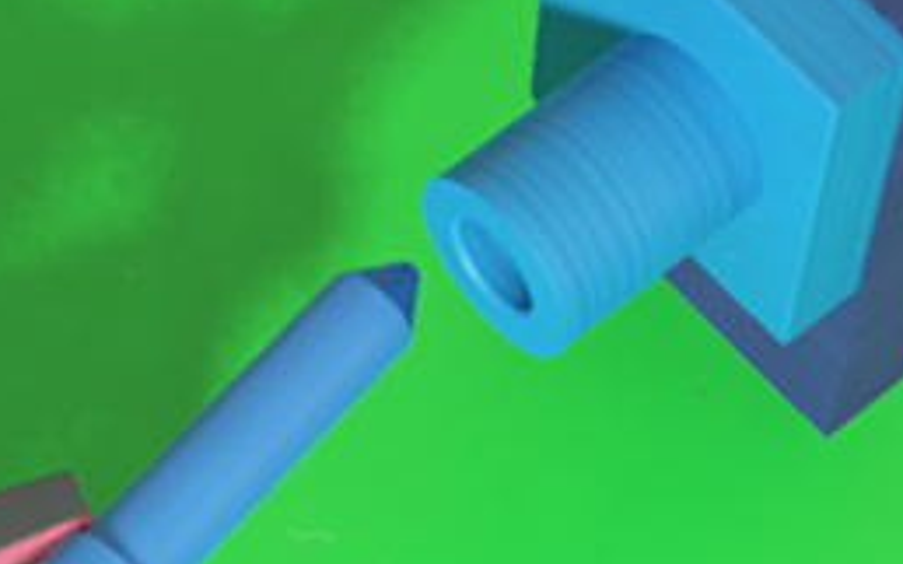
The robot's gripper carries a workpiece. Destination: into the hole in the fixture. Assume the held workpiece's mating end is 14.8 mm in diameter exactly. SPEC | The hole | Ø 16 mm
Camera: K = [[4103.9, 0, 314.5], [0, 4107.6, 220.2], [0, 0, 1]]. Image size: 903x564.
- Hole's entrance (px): (492, 268)
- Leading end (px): (411, 269)
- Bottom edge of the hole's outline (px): (526, 313)
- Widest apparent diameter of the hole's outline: 113 px
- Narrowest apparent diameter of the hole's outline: 40 px
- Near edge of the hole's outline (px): (508, 256)
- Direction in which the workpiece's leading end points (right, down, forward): [0.65, -0.66, 0.38]
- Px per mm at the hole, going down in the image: 7.1
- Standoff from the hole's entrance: 3.9 mm
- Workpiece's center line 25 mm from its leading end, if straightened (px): (278, 366)
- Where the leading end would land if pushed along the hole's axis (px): (431, 254)
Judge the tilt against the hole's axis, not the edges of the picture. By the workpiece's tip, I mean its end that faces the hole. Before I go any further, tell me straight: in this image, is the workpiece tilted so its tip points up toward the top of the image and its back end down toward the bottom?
Yes
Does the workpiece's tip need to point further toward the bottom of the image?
Yes
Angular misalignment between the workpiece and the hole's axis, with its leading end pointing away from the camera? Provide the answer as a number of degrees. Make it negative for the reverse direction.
3
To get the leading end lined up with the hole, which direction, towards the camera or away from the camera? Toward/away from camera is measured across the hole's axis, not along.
Towards
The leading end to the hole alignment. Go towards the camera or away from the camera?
Towards
